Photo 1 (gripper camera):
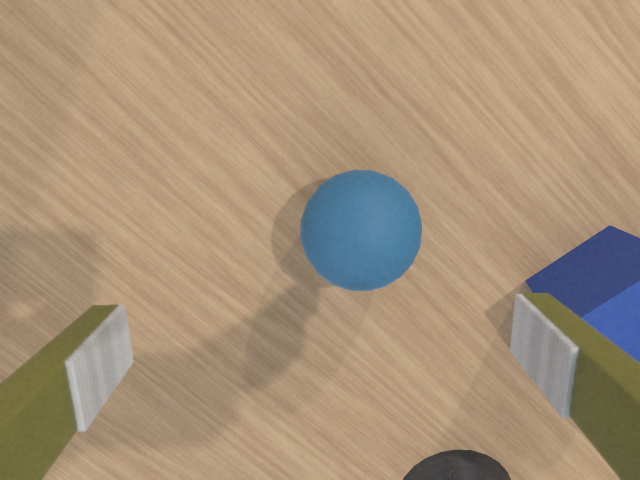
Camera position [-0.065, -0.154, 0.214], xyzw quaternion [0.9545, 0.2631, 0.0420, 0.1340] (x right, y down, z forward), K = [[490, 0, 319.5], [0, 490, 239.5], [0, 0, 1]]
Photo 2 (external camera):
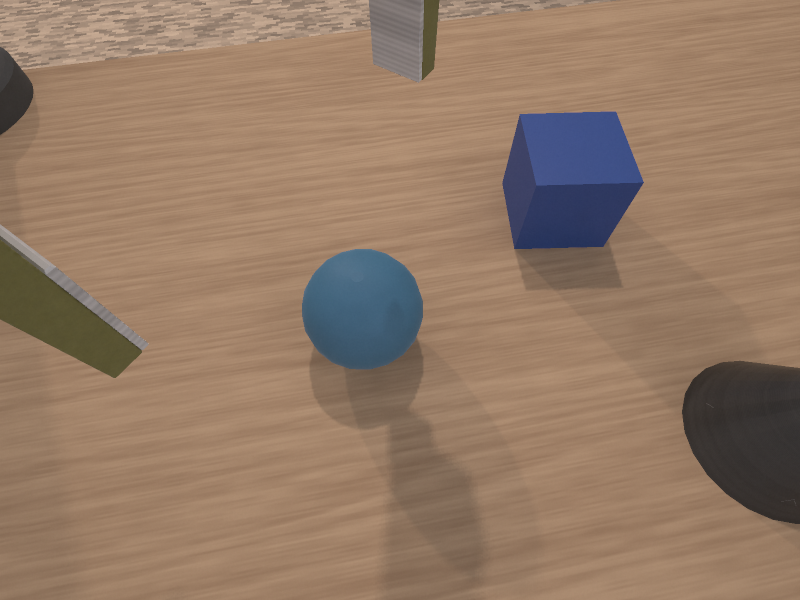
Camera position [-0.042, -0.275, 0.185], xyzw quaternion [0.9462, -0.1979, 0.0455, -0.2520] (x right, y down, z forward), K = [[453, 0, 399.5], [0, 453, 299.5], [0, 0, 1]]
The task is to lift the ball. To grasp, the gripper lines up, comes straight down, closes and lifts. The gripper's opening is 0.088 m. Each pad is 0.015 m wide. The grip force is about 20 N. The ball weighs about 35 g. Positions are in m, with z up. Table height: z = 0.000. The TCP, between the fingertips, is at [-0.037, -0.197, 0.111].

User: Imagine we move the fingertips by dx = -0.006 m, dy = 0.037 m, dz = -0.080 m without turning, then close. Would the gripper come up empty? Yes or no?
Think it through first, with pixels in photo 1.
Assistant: Open fingertips: [236, 146] and [476, 140]
Their height above the table: 0.031 m
Way in: clear.
Between the pads: nothing. They close 0.005 m to the side of it.
Answer: Yes

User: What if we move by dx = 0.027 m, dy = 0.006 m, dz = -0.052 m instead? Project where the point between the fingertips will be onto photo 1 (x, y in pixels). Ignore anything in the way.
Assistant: [397, 282]

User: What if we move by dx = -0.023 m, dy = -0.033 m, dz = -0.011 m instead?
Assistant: [179, 369]
